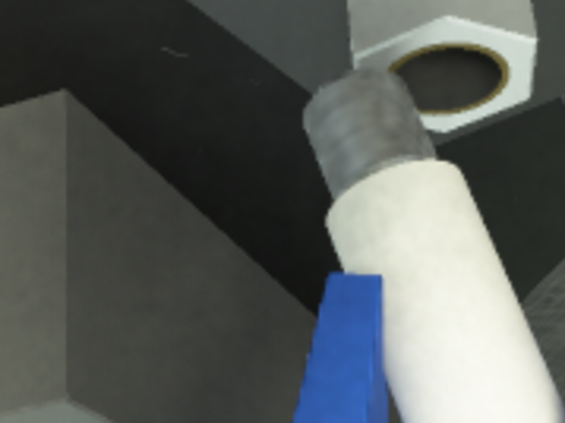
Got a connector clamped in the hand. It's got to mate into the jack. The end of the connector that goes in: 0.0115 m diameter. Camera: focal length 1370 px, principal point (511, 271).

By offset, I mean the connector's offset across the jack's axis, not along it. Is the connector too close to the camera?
Yes.
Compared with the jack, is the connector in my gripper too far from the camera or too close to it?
It's too close to the camera.
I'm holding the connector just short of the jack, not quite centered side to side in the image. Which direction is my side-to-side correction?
Rightward.
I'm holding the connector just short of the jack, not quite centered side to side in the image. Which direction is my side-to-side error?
Leftward.
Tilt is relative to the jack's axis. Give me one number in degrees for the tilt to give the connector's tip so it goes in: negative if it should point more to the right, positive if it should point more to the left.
-14°
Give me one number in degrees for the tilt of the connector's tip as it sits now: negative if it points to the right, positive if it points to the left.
+14°
